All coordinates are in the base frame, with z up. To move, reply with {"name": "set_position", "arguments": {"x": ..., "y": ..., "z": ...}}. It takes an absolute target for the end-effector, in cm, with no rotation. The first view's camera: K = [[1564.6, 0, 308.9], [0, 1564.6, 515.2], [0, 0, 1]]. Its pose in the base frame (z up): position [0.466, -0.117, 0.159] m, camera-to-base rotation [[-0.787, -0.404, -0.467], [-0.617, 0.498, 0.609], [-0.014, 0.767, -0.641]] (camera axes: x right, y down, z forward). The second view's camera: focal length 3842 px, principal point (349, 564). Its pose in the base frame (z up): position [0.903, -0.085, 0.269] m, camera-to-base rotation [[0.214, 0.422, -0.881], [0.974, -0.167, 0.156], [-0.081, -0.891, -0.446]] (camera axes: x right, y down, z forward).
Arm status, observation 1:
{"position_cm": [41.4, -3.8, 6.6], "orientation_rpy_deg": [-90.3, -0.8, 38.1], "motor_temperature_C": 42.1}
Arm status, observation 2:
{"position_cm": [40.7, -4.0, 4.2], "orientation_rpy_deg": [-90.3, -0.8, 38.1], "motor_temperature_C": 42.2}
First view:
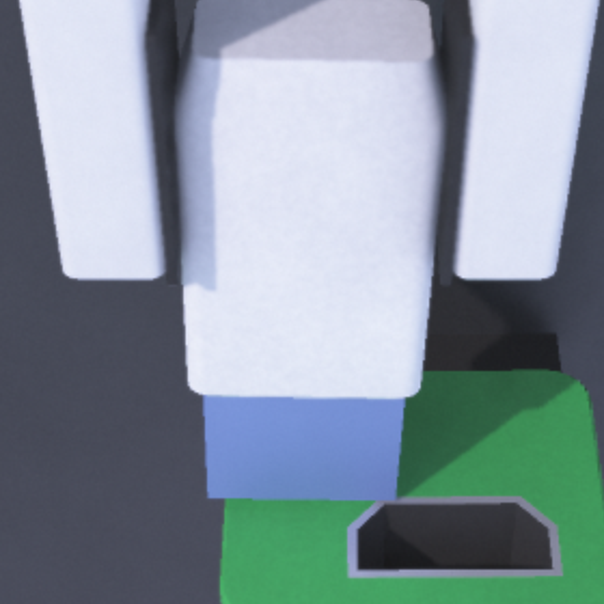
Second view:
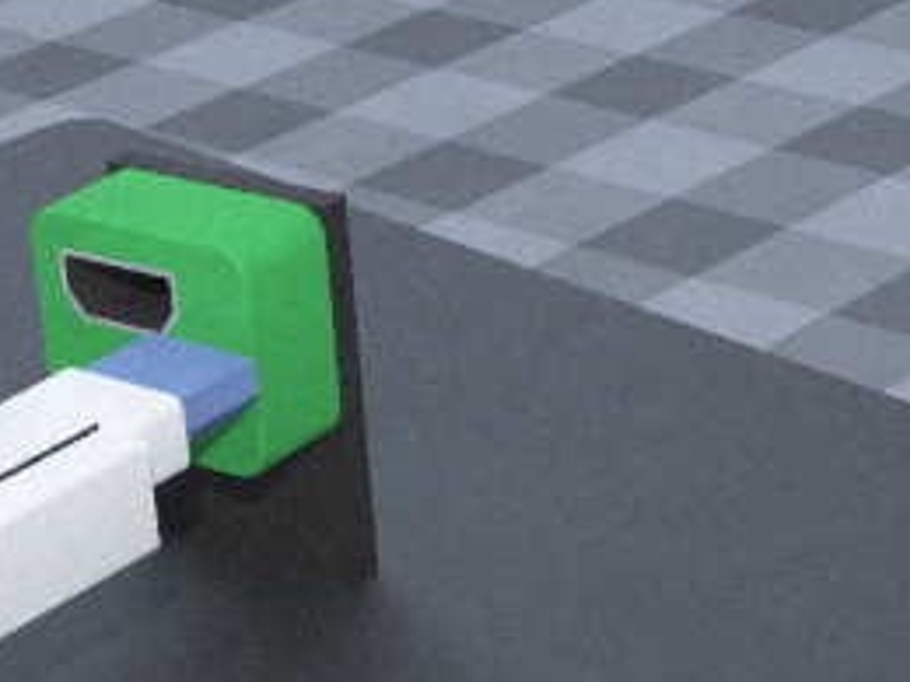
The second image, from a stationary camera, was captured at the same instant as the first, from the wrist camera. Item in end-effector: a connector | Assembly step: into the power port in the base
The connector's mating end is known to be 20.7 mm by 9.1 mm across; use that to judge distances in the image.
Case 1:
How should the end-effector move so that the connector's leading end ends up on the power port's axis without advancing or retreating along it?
{"name": "set_position", "arguments": {"x": 39.4, "y": -5.1, "z": 5.1}}
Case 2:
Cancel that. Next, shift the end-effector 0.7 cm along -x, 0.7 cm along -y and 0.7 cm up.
{"name": "set_position", "arguments": {"x": 40.0, "y": -4.7, "z": 4.9}}
